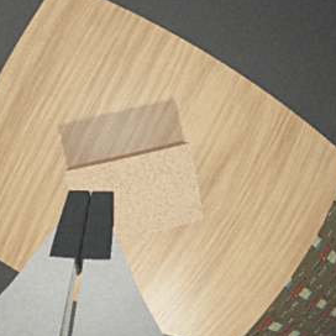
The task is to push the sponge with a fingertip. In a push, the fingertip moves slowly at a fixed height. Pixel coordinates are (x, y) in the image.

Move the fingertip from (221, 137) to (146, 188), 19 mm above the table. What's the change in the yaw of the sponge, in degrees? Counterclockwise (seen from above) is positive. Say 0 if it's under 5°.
0

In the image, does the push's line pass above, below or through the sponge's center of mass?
Through it

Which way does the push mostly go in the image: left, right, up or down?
left
